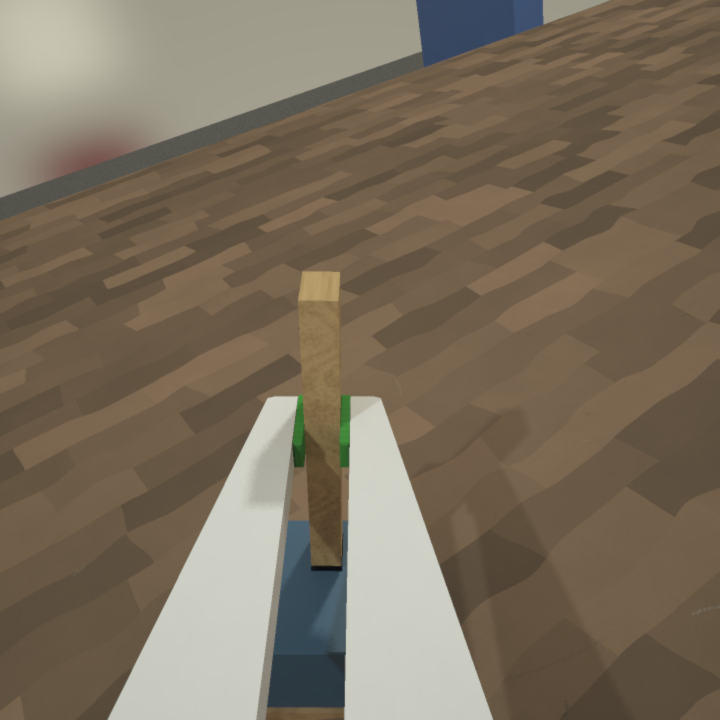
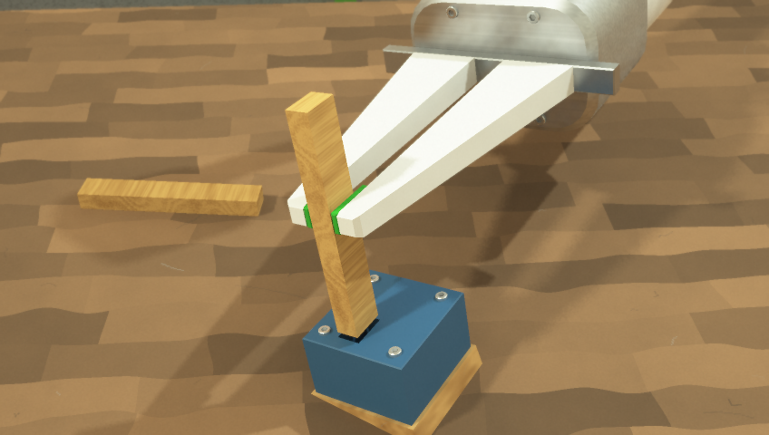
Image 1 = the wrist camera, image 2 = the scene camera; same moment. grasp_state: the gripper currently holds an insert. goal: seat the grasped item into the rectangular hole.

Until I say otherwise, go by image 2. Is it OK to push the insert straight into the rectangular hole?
Yes. It's lined up and straight, so slide it straight in.
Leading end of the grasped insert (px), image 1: (327, 546)
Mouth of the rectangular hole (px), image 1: (327, 551)
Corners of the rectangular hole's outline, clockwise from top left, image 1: (313, 533), (343, 533), (342, 571), (310, 571)
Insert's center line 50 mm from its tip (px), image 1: (323, 400)
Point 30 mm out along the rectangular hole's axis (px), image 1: (324, 471)
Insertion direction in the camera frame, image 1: [0.00, 0.82, 0.57]
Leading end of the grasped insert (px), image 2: (358, 323)
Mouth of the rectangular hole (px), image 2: (359, 328)
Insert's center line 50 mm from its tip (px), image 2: (329, 192)
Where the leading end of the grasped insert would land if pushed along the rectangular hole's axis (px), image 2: (359, 328)
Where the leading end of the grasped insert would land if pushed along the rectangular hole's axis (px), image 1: (327, 551)
